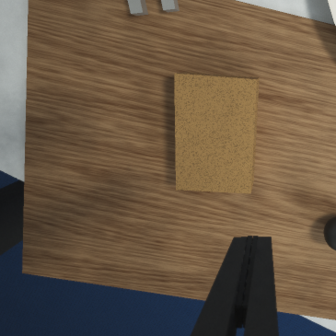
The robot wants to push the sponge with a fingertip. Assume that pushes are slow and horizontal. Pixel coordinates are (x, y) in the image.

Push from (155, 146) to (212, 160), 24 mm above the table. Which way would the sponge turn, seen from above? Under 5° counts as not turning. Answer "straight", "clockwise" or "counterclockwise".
counterclockwise
